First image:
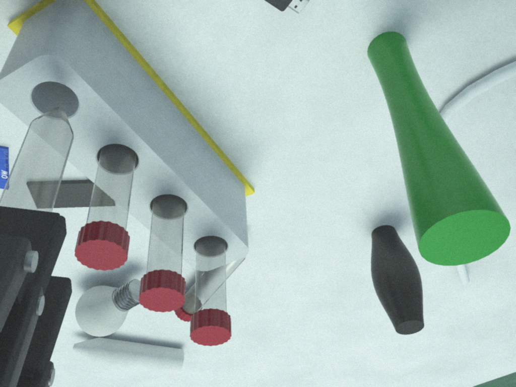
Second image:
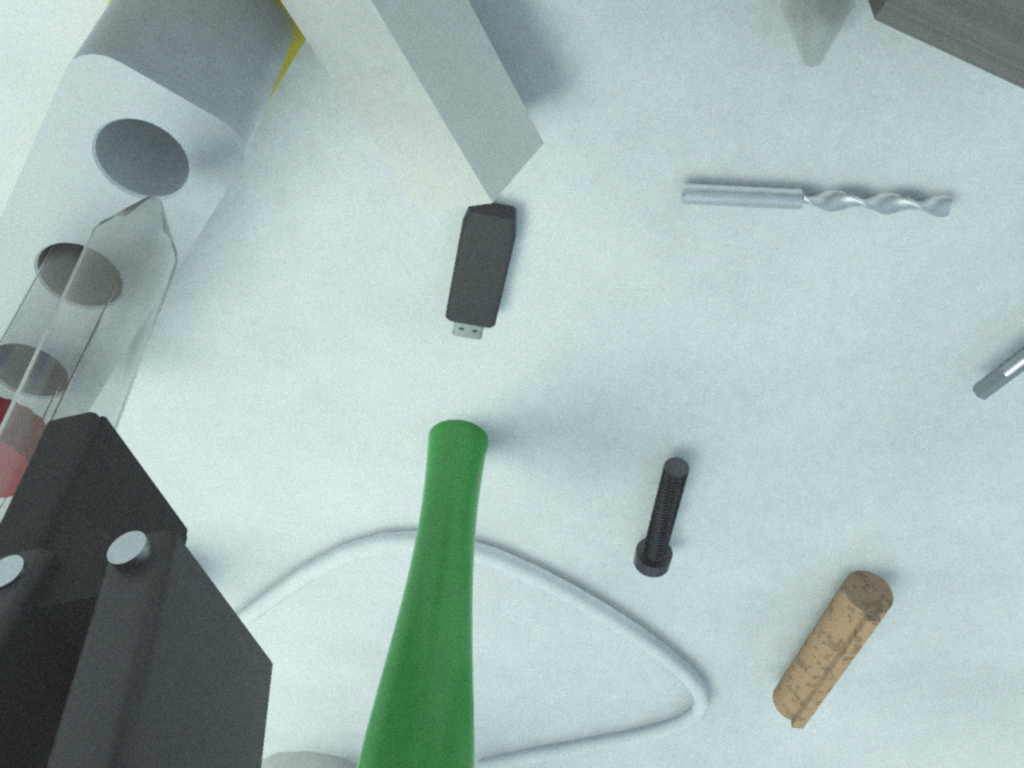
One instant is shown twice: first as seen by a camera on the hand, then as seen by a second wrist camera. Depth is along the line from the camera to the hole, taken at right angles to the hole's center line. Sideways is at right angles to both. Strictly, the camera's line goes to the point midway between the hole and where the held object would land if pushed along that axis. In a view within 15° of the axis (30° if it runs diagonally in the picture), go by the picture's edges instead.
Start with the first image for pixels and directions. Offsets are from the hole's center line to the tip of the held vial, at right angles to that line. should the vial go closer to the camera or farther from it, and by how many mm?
farther from the camera, 5 mm

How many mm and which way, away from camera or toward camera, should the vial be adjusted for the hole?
5 mm away from the camera.

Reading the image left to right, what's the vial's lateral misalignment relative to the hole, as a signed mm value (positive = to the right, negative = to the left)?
+2 mm

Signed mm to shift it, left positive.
2 mm

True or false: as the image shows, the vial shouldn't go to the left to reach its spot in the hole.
False

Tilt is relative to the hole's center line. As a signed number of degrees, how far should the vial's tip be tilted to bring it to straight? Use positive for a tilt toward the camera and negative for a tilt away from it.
+3°

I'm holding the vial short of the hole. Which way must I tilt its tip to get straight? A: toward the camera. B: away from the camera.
A
